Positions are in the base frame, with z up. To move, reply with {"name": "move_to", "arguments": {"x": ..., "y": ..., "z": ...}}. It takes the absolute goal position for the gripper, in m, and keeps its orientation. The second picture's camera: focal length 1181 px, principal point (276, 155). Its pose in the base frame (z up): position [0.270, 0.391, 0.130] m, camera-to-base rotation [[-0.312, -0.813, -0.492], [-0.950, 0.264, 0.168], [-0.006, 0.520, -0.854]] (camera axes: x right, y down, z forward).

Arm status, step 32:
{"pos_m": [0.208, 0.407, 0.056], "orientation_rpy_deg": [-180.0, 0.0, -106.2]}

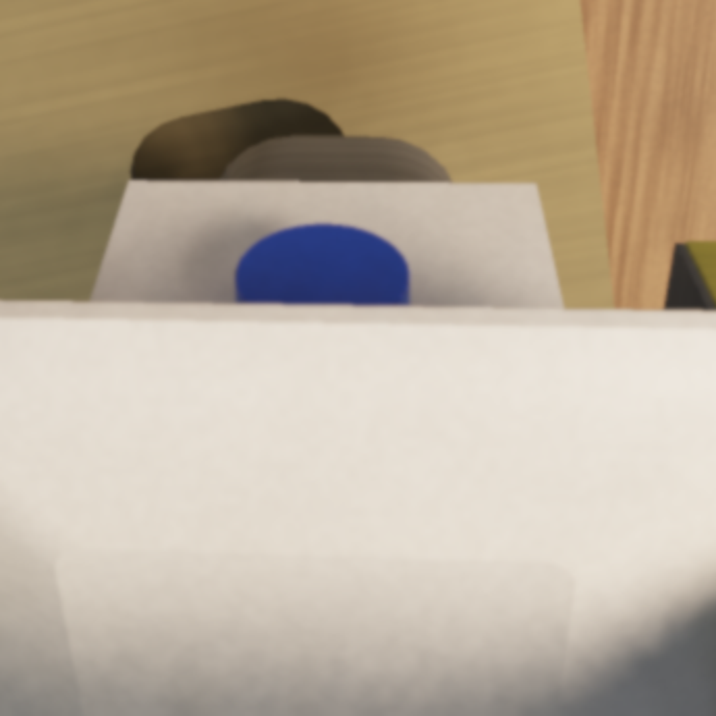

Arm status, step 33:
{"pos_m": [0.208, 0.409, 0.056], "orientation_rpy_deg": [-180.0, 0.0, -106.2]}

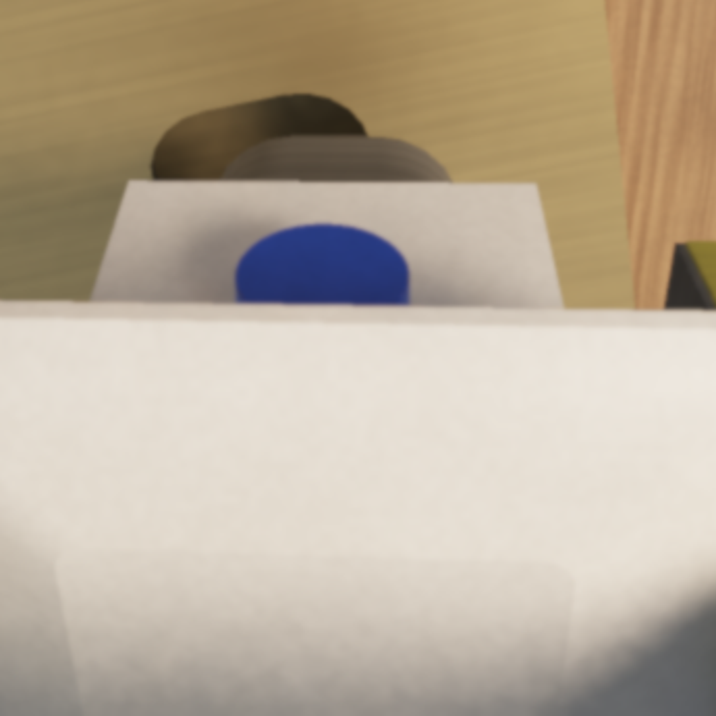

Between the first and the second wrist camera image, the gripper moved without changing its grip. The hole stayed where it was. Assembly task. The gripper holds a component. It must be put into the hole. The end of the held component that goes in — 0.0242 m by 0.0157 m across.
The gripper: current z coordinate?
0.056 m
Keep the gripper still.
{"name": "move_to", "arguments": {"x": 0.208, "y": 0.409, "z": 0.056}}
